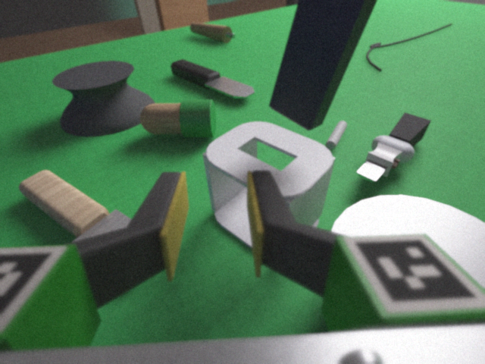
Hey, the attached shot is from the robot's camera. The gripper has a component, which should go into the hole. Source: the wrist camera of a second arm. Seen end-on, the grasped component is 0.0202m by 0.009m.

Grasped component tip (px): (294, 117)
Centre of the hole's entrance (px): (266, 152)
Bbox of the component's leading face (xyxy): [271, 105, 317, 130]
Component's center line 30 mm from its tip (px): (323, 35)
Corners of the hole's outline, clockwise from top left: (236, 148), (254, 136), (298, 156), (281, 170)
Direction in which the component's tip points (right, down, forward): [-0.20, 0.74, 0.64]
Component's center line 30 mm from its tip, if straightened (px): (302, 33)
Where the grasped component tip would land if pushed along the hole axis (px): (291, 145)
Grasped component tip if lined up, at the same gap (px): (267, 123)

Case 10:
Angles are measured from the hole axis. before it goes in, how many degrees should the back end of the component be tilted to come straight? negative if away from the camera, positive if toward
+3°

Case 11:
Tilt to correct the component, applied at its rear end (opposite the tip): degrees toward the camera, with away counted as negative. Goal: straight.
3°

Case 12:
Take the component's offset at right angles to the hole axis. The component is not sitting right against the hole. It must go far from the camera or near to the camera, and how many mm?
Near to the camera, by 5.7 mm.

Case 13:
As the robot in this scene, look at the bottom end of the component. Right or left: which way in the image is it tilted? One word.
left
